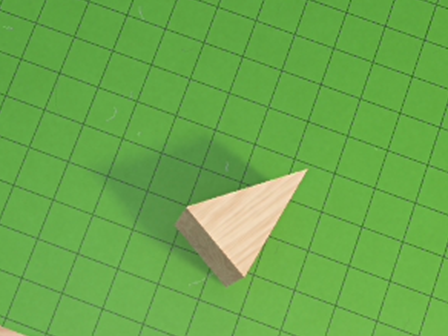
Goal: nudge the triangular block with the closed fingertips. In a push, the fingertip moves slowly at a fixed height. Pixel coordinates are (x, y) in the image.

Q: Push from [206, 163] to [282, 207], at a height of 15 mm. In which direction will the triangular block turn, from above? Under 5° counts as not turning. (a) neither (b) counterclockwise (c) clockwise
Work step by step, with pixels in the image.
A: In the image, it goes mostly right.
The center of mass is at [236, 225].
The push's line passes above the center of mass.
Pushing right, above the center of mass, turns it clockwise.
Answer: c
